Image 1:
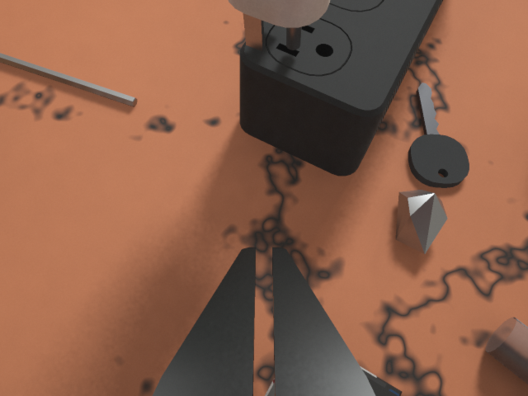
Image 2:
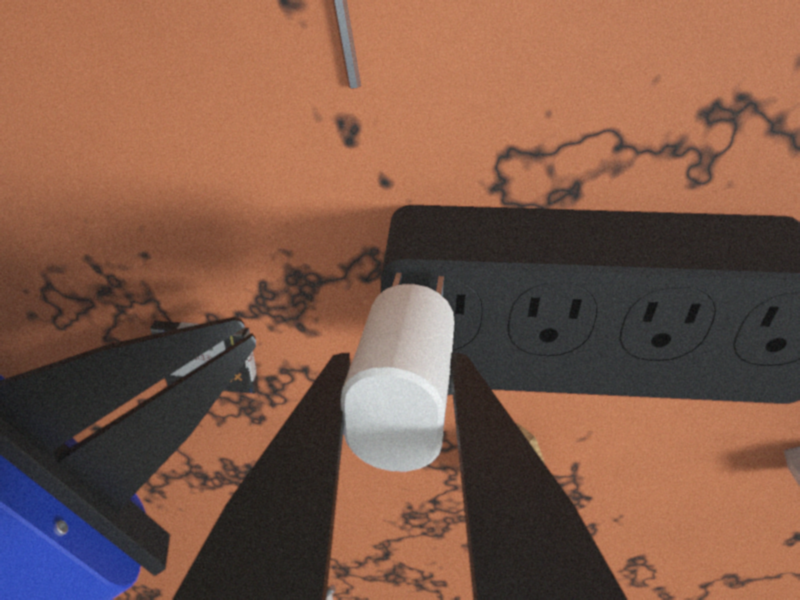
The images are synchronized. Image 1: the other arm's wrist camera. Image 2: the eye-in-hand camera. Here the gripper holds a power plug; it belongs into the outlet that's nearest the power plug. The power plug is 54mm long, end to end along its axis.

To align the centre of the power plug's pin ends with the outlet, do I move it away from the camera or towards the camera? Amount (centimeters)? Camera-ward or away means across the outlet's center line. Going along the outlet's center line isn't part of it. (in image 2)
Away, 0.9 cm

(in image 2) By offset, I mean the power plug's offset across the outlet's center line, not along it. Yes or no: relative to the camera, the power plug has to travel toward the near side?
No

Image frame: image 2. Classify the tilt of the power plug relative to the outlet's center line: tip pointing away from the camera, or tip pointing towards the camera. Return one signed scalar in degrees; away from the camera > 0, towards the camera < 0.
3

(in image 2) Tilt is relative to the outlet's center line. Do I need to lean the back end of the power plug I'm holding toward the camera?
No.

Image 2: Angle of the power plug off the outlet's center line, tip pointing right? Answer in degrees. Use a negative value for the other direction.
5

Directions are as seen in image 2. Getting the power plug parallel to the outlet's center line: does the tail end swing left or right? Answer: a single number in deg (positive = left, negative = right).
-5

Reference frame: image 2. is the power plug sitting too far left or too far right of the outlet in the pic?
too far left

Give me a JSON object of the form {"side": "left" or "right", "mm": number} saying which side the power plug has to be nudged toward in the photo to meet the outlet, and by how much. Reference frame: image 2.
{"side": "right", "mm": 6}
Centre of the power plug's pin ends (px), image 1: (277, 39)
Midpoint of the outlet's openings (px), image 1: (309, 43)
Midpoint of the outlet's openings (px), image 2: (439, 316)
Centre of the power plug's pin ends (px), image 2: (419, 297)
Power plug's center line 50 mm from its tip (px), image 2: (393, 414)
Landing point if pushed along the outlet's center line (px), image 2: (419, 292)
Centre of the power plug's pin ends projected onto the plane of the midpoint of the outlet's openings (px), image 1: (277, 45)

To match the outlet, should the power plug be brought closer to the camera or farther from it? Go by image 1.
Farther

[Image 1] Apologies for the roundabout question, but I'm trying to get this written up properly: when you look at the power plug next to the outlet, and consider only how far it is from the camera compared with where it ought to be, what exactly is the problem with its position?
It's too close to the camera
